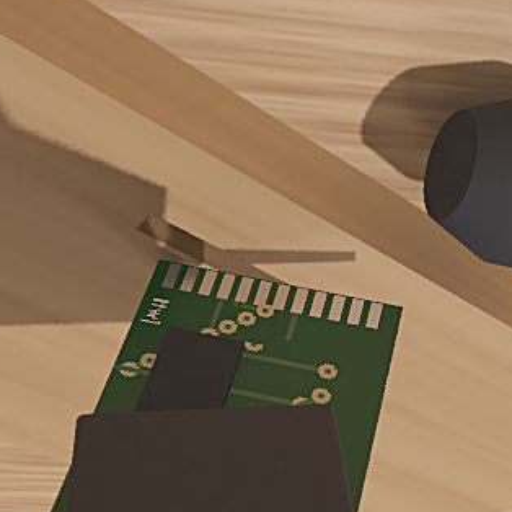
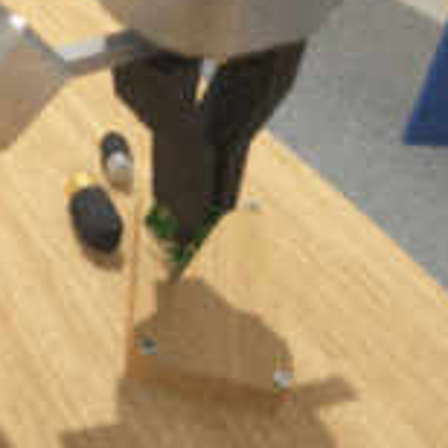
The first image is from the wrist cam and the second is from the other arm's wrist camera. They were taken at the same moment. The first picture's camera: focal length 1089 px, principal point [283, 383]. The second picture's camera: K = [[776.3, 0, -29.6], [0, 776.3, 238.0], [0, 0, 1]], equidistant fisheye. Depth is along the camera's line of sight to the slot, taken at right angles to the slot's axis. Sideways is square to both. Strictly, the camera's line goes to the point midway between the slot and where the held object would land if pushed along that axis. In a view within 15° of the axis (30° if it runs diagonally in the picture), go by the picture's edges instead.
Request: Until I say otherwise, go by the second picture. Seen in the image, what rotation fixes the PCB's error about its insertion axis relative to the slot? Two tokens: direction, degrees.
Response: clockwise 39

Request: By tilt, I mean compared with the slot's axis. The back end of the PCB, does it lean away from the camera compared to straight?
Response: No

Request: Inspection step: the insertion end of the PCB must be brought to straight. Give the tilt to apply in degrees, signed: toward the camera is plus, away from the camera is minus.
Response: 14°

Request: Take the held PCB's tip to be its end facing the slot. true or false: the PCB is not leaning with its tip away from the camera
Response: false

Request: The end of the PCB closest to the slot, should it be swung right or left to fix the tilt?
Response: It should be swung right.

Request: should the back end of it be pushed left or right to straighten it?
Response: left

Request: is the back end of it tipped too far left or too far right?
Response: right

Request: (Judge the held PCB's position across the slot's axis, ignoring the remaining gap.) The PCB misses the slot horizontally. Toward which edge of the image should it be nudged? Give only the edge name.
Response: right

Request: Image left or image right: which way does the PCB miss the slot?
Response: Image left
